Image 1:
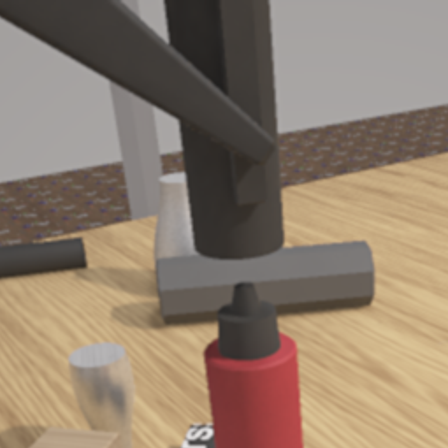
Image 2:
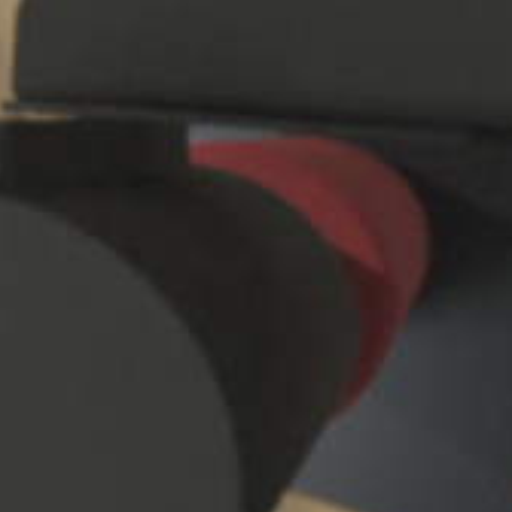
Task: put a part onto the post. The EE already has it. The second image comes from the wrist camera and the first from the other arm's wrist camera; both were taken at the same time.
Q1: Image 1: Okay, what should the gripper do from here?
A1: It's lined up and straight, so push it straight on.
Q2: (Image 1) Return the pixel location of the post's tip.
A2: (243, 285)
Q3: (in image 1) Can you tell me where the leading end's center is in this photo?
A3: (239, 245)
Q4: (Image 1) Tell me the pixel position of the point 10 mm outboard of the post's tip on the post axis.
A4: (239, 239)
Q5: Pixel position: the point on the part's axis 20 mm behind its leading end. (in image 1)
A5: (230, 145)
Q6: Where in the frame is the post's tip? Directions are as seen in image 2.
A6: (187, 313)
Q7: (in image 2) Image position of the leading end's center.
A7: (169, 323)
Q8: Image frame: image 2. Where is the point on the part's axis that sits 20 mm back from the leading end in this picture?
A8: (109, 358)
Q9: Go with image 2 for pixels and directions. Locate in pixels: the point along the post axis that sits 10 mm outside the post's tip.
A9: (164, 327)
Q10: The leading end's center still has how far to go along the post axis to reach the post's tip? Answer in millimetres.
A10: 8.8 mm
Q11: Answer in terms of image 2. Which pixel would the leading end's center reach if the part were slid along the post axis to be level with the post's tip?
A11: (189, 310)
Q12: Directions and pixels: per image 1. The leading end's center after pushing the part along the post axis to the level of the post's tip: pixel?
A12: (243, 285)
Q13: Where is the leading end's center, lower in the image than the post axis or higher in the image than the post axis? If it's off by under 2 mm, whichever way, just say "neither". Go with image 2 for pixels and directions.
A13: neither
